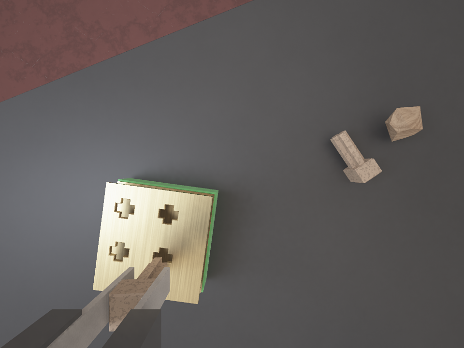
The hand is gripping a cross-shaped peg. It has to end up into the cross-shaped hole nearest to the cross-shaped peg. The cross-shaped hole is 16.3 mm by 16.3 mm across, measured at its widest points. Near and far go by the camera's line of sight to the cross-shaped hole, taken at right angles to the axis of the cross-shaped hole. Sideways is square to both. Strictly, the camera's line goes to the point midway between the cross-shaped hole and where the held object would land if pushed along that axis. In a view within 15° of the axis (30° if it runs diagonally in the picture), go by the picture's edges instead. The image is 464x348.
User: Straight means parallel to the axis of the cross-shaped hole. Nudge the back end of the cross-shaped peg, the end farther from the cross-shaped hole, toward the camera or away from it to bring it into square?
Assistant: Away from it
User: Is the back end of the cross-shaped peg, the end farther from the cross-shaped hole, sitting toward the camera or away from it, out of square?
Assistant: Toward the camera
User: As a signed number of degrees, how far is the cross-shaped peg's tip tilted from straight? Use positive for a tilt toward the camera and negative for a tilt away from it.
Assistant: -3°
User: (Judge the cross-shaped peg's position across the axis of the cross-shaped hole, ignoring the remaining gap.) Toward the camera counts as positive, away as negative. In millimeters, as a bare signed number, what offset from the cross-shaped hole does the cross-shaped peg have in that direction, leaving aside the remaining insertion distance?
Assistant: -3.4
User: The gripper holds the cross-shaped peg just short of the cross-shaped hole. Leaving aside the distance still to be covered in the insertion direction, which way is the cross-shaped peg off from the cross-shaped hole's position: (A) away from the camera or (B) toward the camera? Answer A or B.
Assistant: A
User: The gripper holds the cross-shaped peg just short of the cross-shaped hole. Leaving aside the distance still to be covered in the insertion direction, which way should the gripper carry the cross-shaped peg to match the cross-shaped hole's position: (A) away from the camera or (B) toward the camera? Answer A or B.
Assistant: B
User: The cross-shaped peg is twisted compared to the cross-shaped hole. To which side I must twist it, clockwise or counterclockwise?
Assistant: Clockwise
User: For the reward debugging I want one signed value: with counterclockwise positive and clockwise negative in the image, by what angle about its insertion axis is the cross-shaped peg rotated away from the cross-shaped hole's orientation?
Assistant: 8°
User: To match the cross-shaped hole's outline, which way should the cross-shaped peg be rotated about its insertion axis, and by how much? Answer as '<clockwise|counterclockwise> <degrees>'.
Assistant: clockwise 8
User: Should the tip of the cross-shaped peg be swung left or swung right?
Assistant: It should be swung right.
